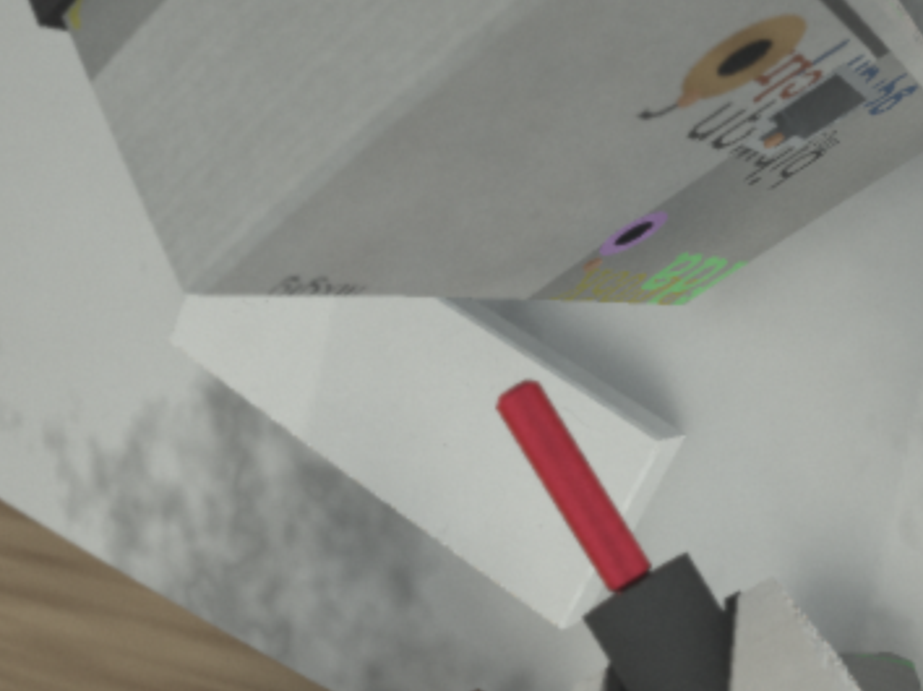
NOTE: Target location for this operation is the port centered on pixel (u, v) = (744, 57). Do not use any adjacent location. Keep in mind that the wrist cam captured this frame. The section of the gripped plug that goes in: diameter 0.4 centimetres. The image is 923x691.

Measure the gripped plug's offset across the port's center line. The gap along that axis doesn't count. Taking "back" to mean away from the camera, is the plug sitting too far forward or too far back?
too far back

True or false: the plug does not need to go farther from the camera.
True

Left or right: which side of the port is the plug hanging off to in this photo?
left

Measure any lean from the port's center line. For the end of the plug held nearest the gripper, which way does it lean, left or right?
right

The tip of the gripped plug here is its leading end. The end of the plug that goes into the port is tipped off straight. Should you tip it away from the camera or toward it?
away

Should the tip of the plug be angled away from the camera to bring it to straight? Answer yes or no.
yes
